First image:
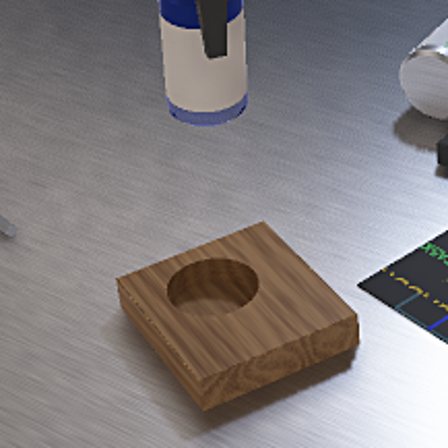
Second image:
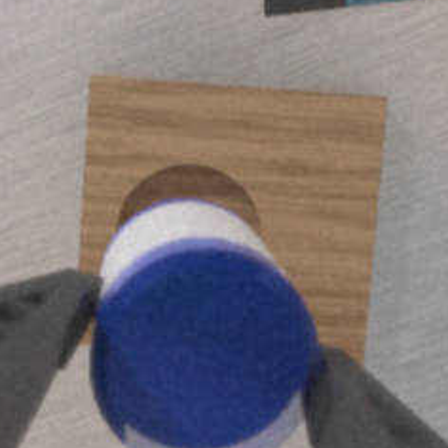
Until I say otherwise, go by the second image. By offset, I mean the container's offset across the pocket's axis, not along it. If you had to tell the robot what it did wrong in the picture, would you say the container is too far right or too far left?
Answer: I'd say it's too far right.
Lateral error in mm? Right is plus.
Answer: 2.8 mm
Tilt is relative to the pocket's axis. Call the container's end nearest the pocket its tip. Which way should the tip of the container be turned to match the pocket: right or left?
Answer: Right
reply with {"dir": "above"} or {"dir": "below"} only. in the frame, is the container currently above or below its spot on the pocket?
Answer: {"dir": "above"}
